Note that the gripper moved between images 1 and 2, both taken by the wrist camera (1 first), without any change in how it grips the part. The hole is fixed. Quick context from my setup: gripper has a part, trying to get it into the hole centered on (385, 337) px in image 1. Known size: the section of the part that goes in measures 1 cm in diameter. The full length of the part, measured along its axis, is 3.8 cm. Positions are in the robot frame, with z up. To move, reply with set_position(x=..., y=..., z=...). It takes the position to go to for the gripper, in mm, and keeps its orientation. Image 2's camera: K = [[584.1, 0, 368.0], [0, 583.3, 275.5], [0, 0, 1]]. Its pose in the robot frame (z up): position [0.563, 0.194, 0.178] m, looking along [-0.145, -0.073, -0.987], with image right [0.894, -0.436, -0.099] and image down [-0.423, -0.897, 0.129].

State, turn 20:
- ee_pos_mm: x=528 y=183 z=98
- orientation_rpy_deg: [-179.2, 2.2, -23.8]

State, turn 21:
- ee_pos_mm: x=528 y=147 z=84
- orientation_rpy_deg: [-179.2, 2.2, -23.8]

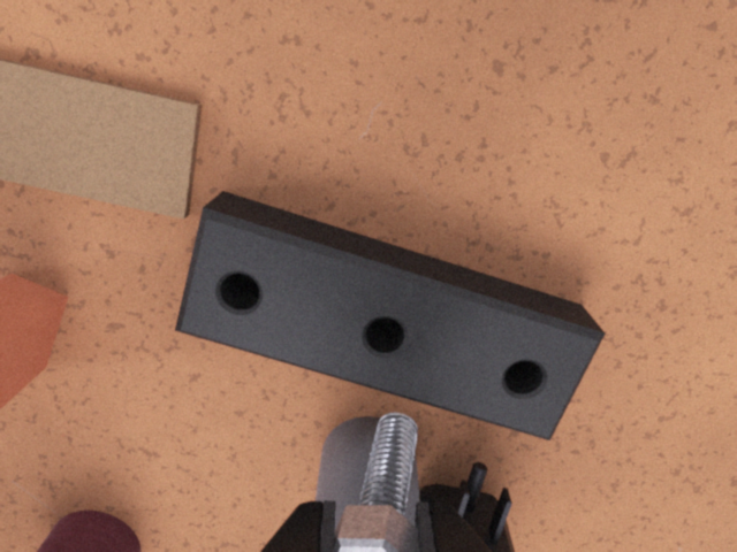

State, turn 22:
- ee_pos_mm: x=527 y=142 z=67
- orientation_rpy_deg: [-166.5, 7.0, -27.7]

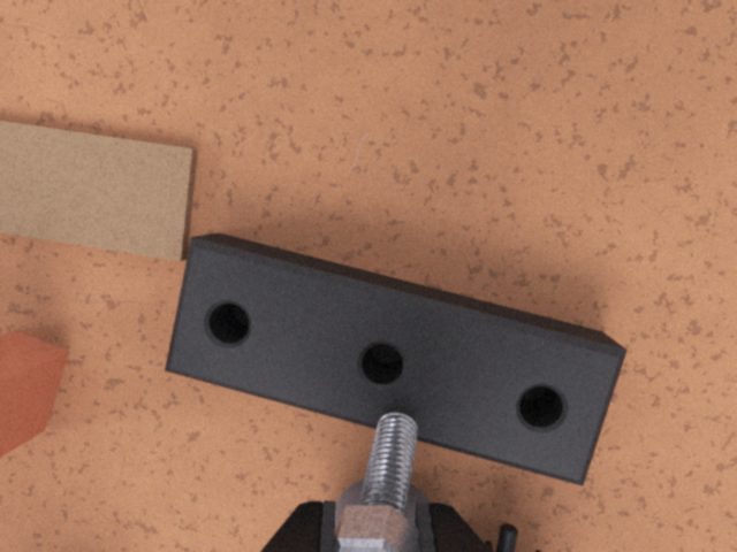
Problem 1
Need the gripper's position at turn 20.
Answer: x=528 y=183 z=98
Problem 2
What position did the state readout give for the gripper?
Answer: x=527 y=142 z=67
